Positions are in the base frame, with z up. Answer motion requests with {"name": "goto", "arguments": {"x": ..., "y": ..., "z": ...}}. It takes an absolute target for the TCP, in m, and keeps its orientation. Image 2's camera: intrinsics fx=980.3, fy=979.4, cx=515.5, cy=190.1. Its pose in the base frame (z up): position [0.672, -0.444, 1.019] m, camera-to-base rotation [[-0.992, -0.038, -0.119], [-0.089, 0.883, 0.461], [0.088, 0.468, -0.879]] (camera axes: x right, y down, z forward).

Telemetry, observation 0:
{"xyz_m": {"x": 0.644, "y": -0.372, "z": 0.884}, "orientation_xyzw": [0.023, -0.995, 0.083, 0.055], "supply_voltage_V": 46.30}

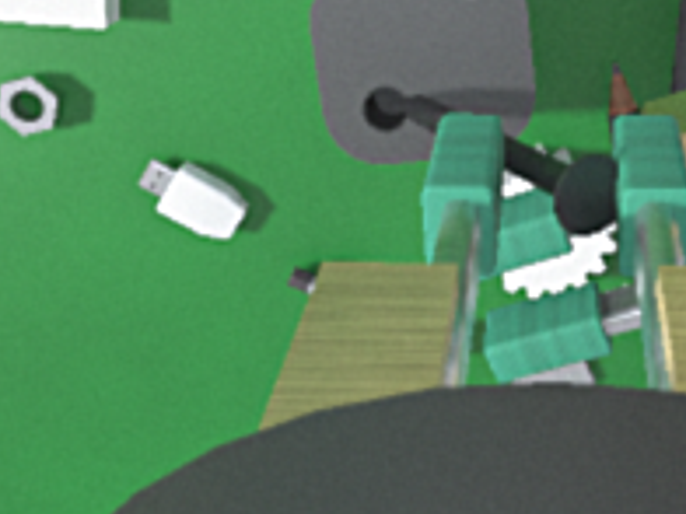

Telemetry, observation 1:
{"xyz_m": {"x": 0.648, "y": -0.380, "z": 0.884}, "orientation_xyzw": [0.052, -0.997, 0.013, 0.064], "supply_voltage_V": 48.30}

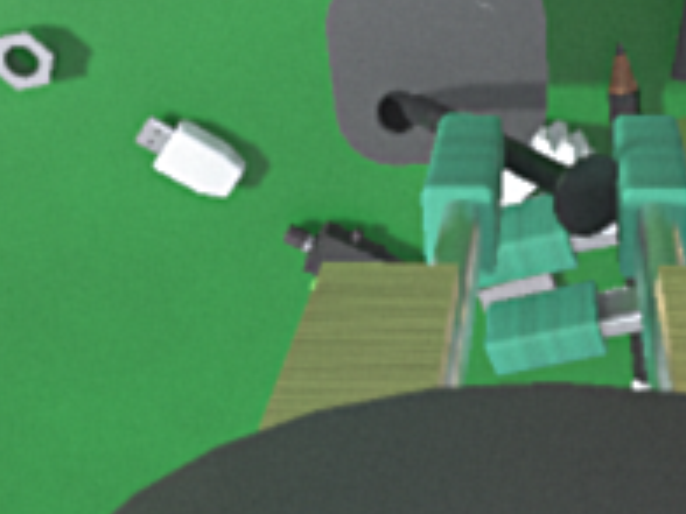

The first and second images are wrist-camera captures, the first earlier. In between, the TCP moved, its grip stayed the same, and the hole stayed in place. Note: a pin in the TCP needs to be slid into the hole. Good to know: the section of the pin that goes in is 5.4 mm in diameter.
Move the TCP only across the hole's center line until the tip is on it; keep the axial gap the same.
{"name": "goto", "arguments": {"x": 0.648, "y": -0.377, "z": 0.884}}

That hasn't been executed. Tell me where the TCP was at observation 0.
{"x": 0.644, "y": -0.372, "z": 0.884}

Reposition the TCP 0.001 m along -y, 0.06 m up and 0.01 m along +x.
{"name": "goto", "arguments": {"x": 0.658, "y": -0.381, "z": 0.944}}
